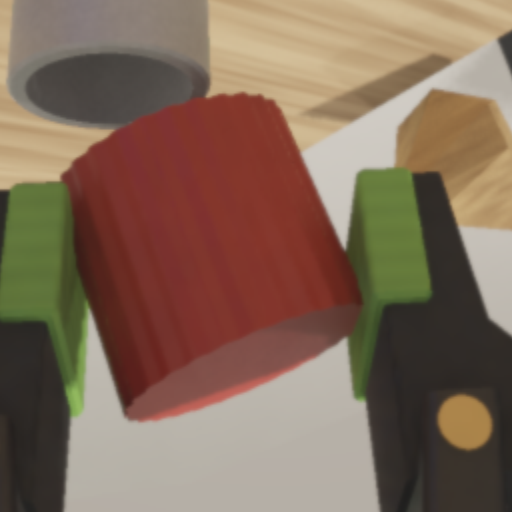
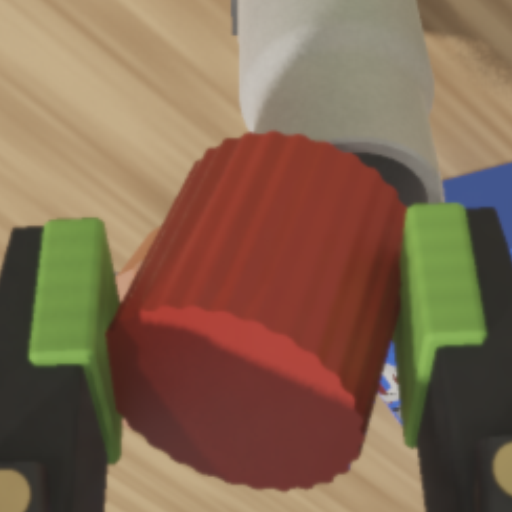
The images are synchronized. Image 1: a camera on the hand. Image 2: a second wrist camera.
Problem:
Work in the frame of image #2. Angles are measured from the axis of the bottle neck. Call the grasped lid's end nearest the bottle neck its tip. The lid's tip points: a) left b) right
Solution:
b

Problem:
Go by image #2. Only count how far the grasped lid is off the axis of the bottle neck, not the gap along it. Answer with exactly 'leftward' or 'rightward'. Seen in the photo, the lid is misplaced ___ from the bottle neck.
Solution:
leftward

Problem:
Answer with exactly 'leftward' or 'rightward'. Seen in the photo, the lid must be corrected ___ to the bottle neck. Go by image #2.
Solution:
rightward

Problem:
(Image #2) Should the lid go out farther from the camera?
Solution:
Yes
